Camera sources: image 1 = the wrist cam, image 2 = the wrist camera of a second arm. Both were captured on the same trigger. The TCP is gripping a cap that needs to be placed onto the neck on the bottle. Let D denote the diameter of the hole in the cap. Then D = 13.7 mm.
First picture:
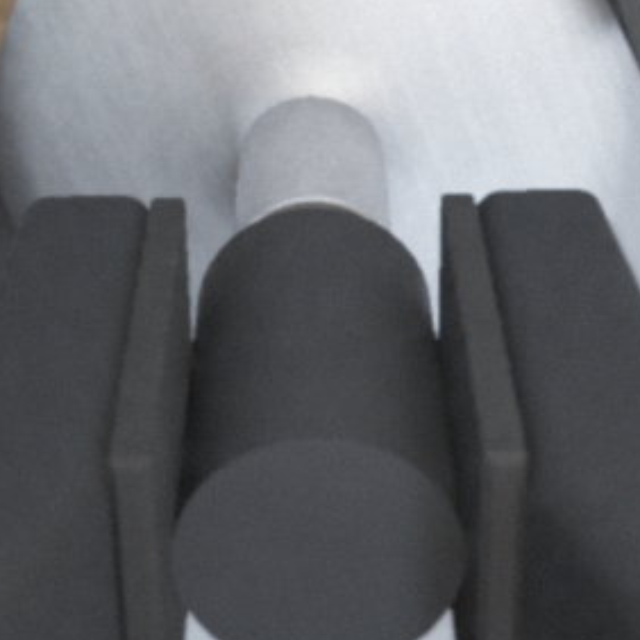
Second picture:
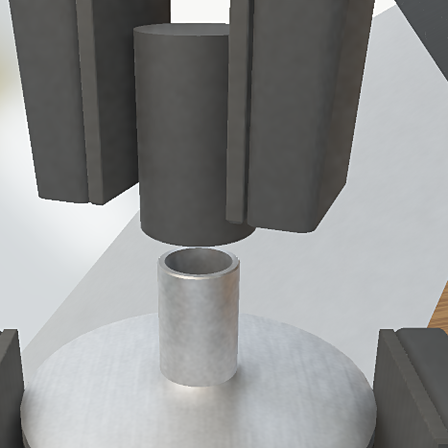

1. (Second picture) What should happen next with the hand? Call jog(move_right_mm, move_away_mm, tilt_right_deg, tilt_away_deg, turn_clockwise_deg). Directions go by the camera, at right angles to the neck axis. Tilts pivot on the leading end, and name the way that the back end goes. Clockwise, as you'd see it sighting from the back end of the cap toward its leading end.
jog(0.0, 0.0, 0, 0, 0)
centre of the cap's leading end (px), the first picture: [314, 309]
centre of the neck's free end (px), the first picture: [313, 270]
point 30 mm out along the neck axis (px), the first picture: [317, 534]
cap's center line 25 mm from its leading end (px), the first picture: [317, 538]
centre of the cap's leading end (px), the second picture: [198, 226]
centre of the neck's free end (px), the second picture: [198, 260]
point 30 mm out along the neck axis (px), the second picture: [198, 46]
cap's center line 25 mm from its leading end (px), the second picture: [198, 43]
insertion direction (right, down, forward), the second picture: [0.00, 0.91, 0.42]
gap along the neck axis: 5.4 mm
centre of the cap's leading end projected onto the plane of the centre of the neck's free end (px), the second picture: [198, 260]
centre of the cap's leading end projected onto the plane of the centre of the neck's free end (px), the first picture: [313, 270]
